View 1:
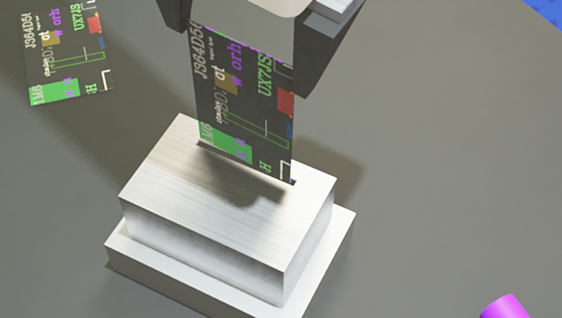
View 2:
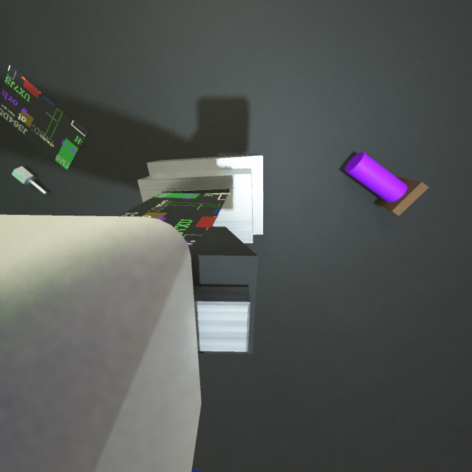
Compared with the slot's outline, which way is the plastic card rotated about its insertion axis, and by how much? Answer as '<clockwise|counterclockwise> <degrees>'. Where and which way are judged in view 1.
clockwise 4
